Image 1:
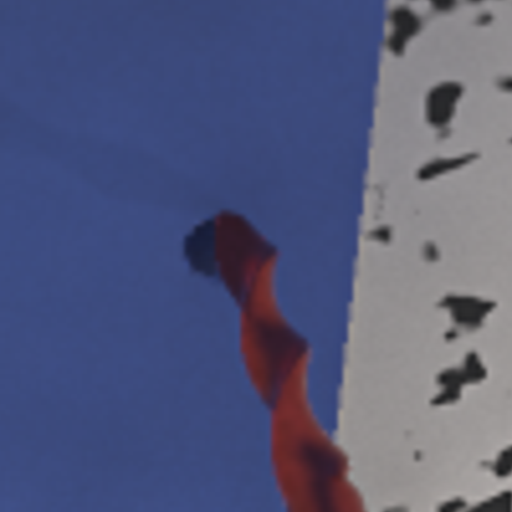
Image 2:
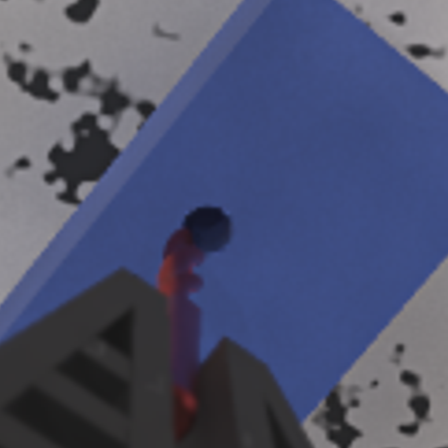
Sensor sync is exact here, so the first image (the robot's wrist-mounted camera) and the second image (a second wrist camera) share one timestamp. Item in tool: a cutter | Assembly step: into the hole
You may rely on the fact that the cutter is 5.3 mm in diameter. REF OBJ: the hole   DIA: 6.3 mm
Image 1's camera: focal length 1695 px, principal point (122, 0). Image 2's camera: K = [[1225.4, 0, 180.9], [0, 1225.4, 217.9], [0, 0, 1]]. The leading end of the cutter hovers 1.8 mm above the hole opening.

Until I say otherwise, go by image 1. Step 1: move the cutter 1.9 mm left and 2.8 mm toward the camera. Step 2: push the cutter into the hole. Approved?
Not yet. That move goes the wrong way. Swing the cutter's rear end 2° left, pivoting on its leading end. Shift the cutter 1.9 mm left and 2.8 mm away from the camera. Then guide it straight in.
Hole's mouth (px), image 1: (221, 249)
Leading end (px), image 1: (239, 230)
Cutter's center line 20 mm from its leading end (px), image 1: (283, 373)
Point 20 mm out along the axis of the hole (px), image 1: (250, 393)
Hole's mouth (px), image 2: (207, 230)
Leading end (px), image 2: (185, 246)
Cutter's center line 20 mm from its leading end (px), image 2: (180, 284)
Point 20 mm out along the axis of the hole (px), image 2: (211, 269)
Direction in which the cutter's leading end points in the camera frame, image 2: [0.03, -0.19, 0.98]
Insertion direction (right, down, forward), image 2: [0.00, -0.21, 0.98]
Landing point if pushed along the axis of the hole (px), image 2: (185, 243)
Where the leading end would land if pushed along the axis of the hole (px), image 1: (236, 218)
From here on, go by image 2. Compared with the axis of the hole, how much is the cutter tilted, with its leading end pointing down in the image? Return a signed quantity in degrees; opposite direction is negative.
1
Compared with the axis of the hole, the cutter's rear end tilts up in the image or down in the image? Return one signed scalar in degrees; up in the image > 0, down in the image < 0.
1
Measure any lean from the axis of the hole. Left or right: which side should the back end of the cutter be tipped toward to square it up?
Right
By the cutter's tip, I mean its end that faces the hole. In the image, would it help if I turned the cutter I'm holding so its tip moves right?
No
